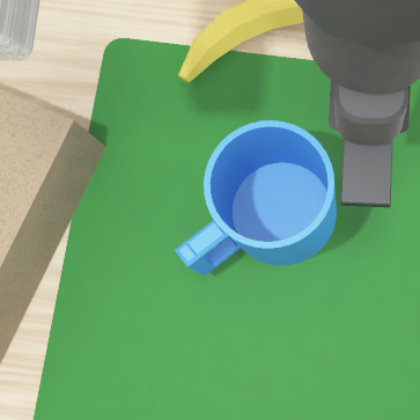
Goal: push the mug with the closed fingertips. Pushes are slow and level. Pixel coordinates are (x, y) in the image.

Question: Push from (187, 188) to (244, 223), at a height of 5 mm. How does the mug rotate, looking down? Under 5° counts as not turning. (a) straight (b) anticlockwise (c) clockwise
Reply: b
